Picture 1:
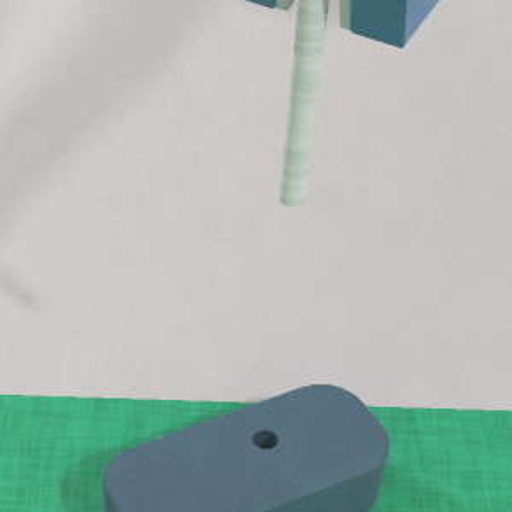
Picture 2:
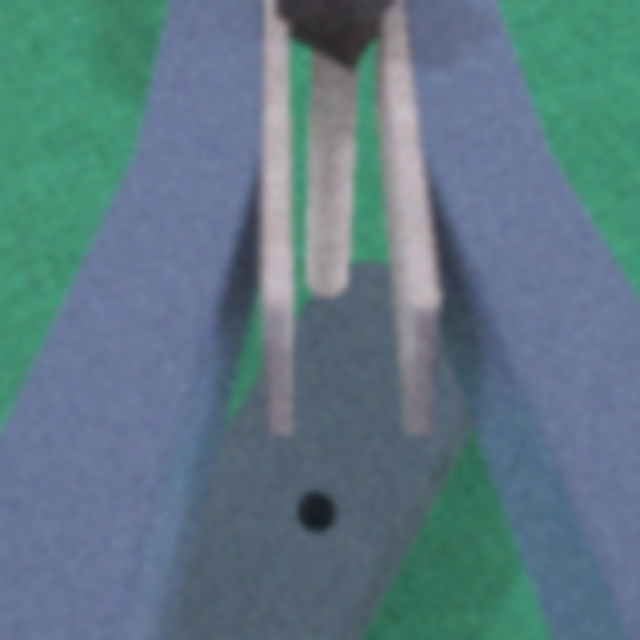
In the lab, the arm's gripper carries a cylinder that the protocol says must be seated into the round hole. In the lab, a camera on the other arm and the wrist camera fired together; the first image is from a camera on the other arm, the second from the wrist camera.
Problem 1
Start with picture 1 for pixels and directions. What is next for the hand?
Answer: It's lined up and straight, so guide it straight in.

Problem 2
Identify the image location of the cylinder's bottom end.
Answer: [291, 199]

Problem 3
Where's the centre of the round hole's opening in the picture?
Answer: [265, 438]

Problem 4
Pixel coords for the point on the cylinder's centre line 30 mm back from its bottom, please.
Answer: [308, 45]

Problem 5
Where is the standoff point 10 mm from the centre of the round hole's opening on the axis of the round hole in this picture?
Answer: [269, 406]

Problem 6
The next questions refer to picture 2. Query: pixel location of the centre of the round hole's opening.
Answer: [317, 511]

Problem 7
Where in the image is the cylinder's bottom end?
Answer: [326, 277]

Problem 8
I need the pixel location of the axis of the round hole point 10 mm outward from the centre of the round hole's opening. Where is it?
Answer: [318, 479]

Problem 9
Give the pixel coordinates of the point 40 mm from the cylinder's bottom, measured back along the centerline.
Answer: [334, 68]

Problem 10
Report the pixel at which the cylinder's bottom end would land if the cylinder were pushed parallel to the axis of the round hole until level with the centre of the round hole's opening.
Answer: [319, 511]

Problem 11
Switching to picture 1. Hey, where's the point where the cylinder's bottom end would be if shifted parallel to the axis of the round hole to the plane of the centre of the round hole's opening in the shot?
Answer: [264, 438]
